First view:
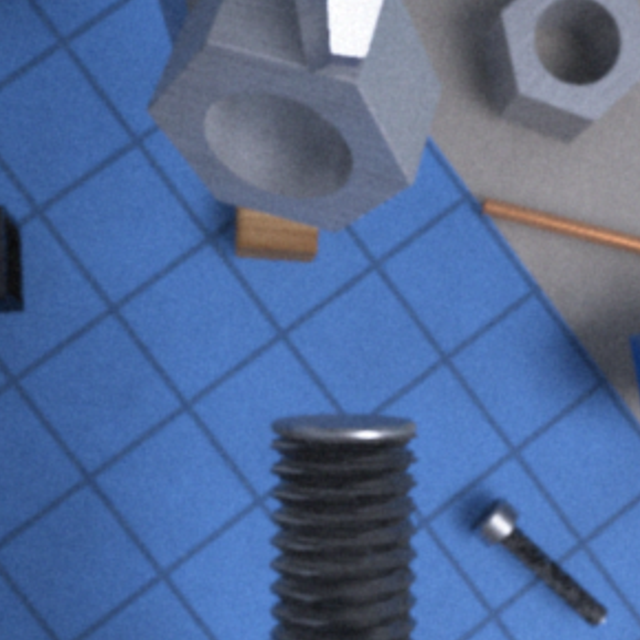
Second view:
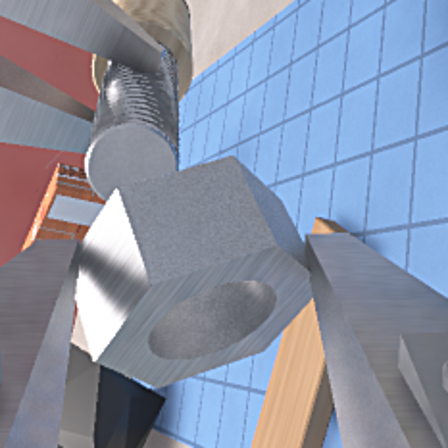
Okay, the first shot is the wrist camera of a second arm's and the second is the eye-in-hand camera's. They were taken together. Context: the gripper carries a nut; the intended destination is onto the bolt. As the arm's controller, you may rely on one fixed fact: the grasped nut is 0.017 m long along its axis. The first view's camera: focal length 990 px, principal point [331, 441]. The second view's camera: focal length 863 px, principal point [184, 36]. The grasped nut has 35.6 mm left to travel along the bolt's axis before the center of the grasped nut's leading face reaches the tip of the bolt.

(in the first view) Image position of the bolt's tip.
[343, 420]

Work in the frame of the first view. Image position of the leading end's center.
[278, 148]

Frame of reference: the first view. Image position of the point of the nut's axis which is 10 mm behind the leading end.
[299, 91]

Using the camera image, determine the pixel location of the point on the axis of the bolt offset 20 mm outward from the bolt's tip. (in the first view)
[344, 265]

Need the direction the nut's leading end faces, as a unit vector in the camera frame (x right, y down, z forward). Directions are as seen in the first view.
[-0.27, 0.89, -0.37]

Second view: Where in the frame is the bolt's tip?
[132, 167]

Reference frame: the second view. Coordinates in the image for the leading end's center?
[176, 230]

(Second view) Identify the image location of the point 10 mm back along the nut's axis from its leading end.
[197, 282]

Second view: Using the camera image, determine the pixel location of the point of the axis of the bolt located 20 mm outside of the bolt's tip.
[127, 214]

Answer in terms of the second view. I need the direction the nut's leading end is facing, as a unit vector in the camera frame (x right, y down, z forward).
[-0.33, -0.66, 0.68]

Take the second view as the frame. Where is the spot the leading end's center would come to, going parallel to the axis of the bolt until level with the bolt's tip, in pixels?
[176, 143]

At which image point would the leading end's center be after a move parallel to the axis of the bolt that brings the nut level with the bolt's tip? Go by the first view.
[279, 416]

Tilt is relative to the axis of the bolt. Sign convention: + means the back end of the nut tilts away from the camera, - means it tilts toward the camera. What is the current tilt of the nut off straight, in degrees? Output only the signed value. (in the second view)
+27

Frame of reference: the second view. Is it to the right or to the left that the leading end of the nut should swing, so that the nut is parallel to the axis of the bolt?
Right

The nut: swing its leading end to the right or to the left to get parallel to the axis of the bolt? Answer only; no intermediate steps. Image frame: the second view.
Right

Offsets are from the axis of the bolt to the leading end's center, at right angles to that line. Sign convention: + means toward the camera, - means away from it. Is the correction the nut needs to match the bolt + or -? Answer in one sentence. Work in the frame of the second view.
The correction is -.

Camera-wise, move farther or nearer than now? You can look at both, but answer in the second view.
Farther

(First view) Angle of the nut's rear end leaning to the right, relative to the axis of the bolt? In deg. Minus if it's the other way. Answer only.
+16

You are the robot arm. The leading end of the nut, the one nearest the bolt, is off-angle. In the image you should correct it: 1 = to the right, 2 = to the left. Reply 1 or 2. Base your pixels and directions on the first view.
1

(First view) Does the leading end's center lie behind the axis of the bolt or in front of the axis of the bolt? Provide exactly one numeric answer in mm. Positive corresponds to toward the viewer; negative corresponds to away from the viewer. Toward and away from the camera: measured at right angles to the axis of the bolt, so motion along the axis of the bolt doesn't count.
-6.1

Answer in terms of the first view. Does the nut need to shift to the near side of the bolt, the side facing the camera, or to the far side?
near
